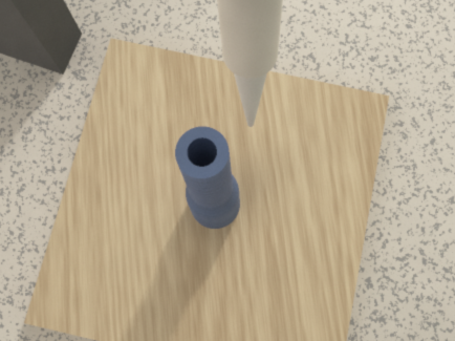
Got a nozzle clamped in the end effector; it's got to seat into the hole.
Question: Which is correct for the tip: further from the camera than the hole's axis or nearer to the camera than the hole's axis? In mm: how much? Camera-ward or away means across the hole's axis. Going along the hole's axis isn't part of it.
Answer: Nearer, 2 mm

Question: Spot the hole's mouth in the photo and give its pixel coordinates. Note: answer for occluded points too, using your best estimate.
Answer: [202, 152]

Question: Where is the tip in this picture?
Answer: [250, 123]

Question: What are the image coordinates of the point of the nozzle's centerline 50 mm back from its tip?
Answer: [250, 39]

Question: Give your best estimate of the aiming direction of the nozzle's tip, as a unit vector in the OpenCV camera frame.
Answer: [0.00, 0.28, 0.96]

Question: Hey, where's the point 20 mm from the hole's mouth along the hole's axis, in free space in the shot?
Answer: [196, 131]

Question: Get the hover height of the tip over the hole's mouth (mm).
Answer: 28 mm

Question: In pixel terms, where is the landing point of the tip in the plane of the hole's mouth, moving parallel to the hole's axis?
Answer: [250, 153]

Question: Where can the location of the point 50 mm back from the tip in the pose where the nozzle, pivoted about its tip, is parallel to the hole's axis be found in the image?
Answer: [251, 39]

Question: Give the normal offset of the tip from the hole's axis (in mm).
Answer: 14 mm
